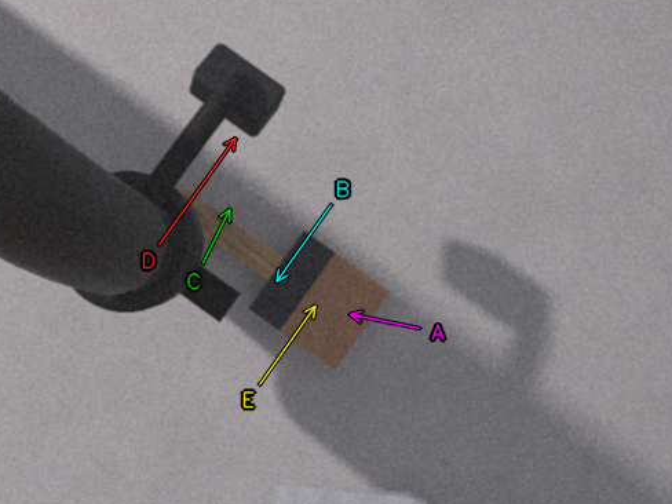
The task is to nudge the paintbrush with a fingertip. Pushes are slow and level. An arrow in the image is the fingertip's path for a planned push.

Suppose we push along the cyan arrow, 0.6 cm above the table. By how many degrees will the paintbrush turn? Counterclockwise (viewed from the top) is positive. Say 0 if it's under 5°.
0
